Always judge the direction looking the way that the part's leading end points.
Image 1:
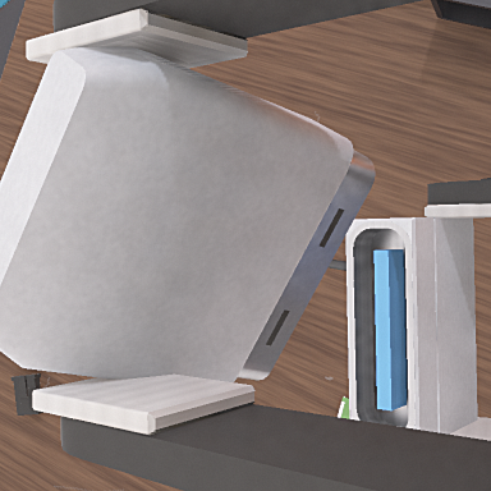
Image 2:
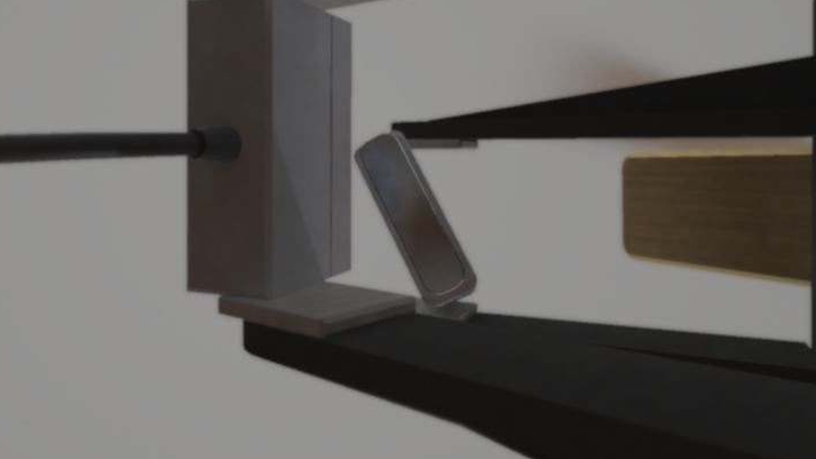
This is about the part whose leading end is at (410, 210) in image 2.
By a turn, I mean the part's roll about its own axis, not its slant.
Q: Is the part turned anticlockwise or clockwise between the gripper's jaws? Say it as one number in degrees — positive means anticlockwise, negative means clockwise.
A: -28

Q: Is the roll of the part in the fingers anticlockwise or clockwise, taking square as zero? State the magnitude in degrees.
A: Clockwise, 28 degrees
